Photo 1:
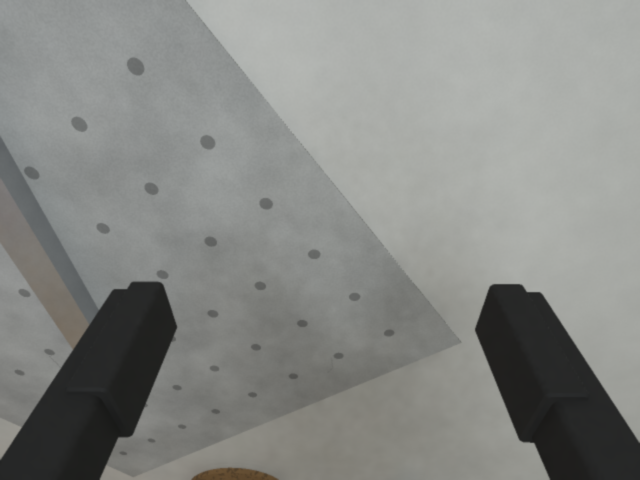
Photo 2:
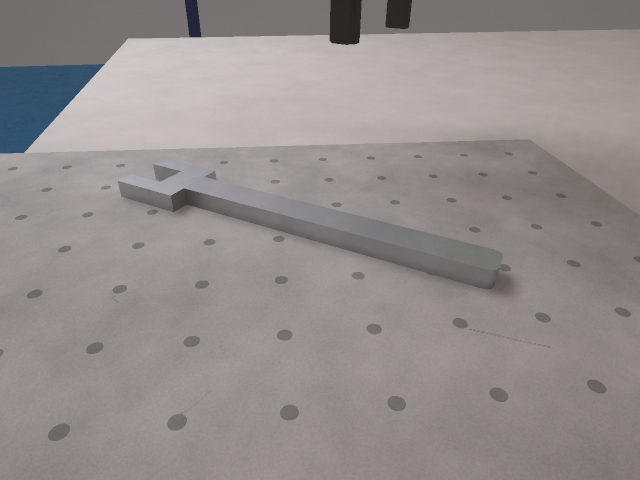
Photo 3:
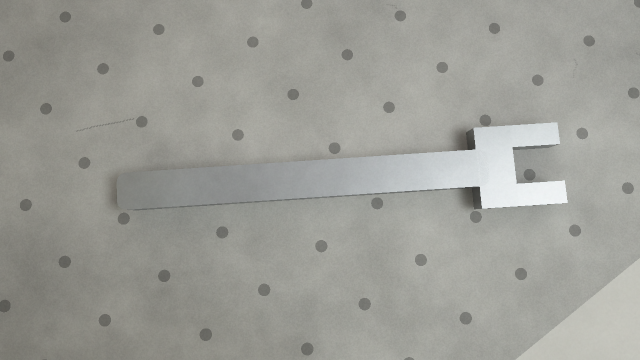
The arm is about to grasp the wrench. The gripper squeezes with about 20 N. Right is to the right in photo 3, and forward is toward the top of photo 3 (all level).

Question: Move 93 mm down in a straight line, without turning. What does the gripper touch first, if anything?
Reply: The table
